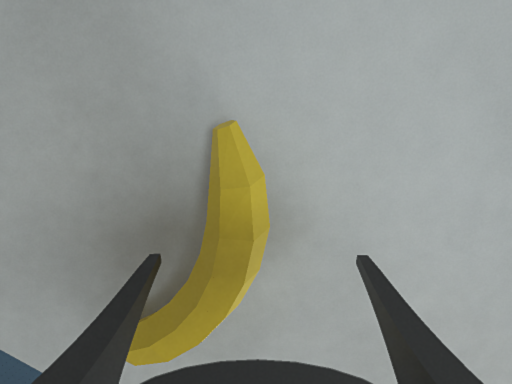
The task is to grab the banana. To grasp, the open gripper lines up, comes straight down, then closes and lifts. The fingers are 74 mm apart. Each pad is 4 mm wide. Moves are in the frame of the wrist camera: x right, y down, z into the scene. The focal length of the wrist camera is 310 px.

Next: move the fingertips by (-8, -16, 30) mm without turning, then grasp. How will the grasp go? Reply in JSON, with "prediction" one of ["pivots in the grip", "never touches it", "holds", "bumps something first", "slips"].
{"prediction": "holds"}

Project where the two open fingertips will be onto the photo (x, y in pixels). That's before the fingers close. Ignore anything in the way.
(162, 210) and (317, 210)

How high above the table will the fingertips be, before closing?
9 mm
